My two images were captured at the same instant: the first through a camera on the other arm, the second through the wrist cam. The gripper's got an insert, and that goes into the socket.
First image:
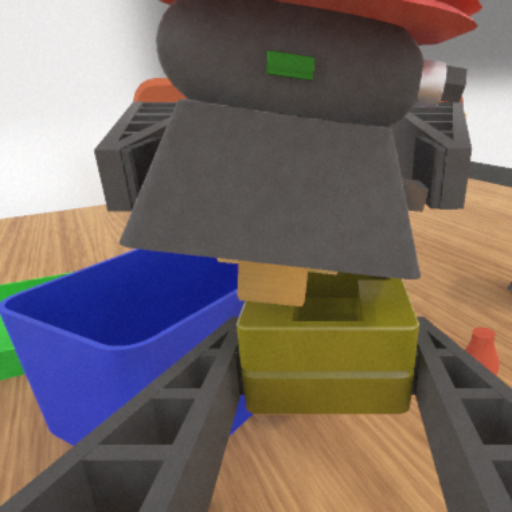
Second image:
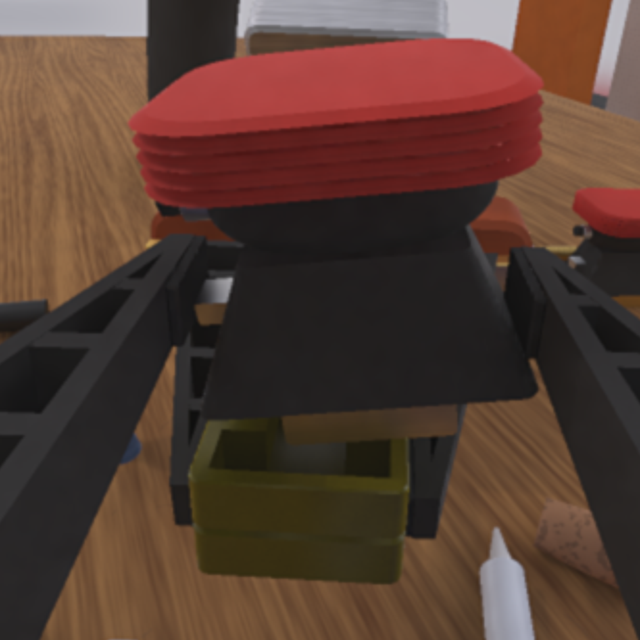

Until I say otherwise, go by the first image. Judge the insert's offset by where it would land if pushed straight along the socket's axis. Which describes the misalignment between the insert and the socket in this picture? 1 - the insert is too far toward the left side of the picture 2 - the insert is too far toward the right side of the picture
1

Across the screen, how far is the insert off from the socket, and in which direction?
12 mm to the left

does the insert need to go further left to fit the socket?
no

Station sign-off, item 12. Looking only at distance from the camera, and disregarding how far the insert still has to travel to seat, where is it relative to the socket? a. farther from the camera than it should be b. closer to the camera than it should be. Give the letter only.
b

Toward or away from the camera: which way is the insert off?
Toward the camera

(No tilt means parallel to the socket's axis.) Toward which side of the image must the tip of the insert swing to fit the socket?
Right

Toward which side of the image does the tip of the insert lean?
Left

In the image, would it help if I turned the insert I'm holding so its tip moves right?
Yes
